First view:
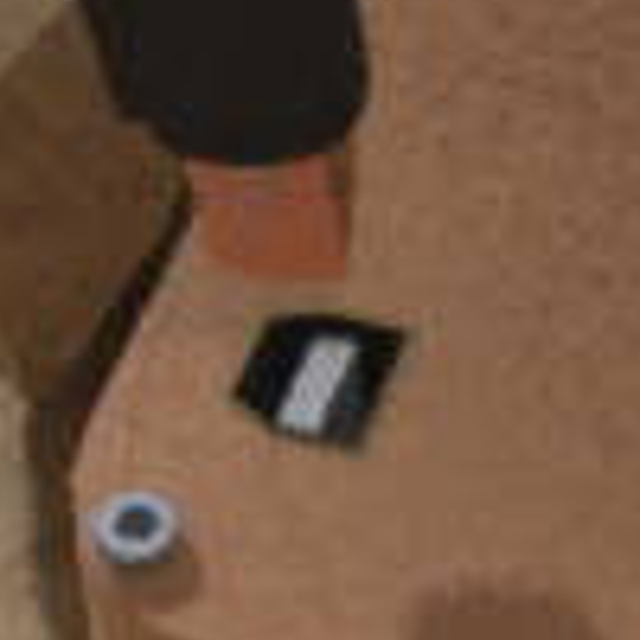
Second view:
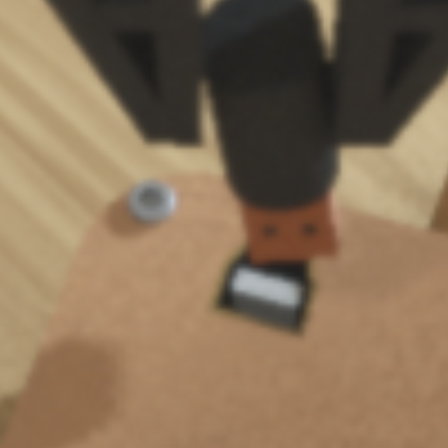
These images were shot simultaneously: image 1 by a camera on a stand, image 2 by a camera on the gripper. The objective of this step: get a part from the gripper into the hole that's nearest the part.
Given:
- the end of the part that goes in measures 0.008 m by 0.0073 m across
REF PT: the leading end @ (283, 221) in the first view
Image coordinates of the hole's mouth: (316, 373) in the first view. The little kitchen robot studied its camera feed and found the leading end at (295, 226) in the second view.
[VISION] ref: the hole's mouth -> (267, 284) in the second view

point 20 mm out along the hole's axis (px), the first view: (294, 122)
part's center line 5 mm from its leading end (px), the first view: (272, 167)
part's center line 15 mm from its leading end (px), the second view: (279, 138)
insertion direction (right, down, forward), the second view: [0.02, 0.49, 0.87]
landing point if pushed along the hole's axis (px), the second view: (291, 272)
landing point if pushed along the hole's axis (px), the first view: (294, 340)
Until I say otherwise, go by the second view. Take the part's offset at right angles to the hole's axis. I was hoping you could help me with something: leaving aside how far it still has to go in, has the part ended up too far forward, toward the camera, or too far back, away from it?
back
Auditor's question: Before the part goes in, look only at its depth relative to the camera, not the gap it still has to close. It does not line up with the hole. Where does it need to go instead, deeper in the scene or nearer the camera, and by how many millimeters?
Nearer the camera, 1.5 mm
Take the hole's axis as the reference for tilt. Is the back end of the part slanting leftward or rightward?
It slants leftward.
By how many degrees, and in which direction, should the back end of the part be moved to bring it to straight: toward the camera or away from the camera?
2°, toward the camera
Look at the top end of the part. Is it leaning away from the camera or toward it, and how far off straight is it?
Away from the camera, 2 degrees
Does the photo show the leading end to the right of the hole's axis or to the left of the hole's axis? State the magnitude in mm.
2.1 mm right
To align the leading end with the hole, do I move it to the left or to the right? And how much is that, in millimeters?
2.1 mm left
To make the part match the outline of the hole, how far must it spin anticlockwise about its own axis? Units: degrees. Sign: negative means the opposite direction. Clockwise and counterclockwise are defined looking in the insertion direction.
-16
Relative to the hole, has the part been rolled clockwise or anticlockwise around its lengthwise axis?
anticlockwise
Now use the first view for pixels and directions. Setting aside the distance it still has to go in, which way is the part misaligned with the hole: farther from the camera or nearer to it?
Farther
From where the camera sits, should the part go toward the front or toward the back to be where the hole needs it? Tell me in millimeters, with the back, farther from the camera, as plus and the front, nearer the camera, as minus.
-2.4 mm
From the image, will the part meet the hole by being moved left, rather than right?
No
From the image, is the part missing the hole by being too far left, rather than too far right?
Yes
